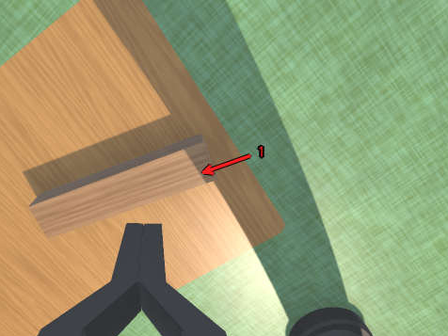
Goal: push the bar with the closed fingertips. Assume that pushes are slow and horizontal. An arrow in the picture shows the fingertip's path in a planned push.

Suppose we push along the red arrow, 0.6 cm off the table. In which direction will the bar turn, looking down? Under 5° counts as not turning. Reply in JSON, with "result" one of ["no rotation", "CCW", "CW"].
{"result": "no rotation"}
